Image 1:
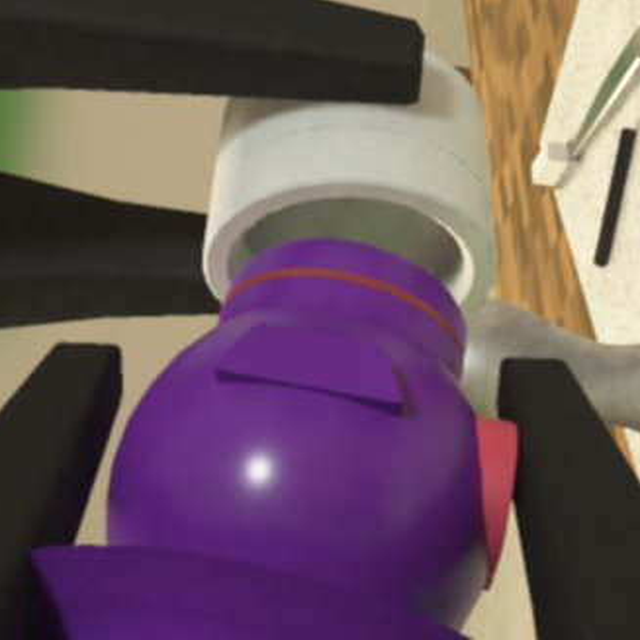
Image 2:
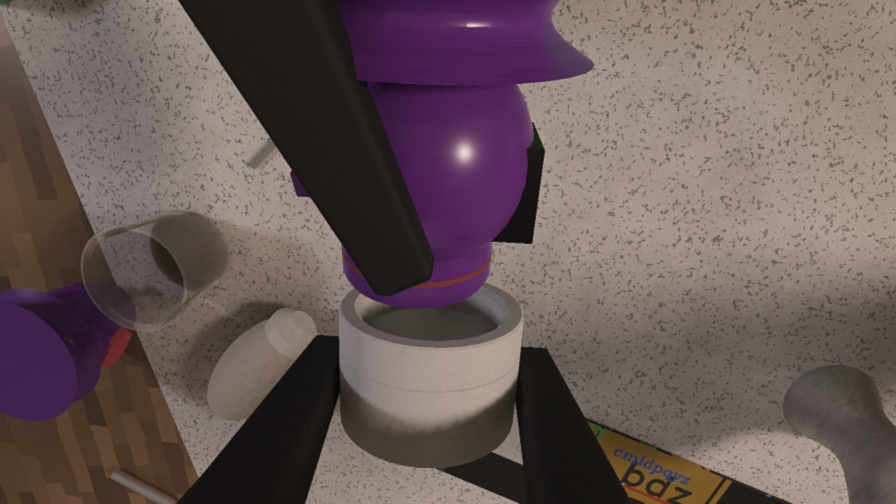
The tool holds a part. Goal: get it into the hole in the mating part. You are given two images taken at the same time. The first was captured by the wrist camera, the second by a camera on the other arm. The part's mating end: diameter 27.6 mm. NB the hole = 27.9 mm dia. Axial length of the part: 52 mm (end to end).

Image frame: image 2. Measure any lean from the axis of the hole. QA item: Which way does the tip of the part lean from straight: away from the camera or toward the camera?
The tip leans 10° away from the camera.

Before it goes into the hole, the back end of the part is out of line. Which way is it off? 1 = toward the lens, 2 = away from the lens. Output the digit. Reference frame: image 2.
1
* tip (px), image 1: (348, 310)
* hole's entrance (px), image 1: (349, 275)
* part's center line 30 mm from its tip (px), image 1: (287, 568)
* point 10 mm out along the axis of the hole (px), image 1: (347, 346)
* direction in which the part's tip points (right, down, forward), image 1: [0.19, -0.72, 0.66]
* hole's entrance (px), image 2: (432, 304)
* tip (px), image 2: (417, 269)
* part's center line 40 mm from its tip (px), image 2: (422, 46)
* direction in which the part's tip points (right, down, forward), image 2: [-0.05, 0.88, 0.47]
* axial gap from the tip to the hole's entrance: 7.1 mm
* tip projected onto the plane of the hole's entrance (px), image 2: (415, 303)
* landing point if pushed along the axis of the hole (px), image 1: (350, 259)

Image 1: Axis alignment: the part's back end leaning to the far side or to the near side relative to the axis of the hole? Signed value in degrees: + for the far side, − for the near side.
0
